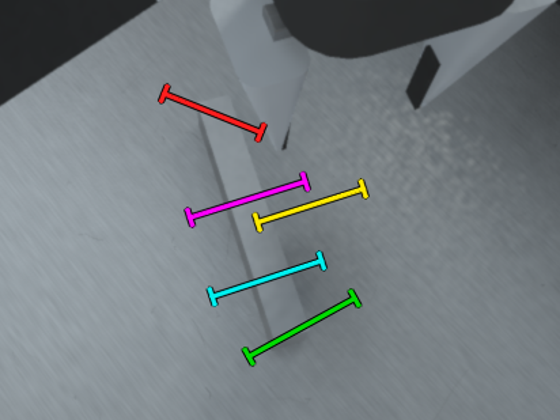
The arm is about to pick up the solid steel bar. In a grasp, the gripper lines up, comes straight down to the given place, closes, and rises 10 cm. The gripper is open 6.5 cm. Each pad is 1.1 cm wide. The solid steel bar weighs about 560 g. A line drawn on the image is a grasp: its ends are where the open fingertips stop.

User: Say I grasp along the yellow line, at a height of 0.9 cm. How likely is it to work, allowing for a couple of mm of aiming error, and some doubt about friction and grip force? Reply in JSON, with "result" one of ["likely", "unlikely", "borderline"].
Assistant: {"result": "unlikely"}
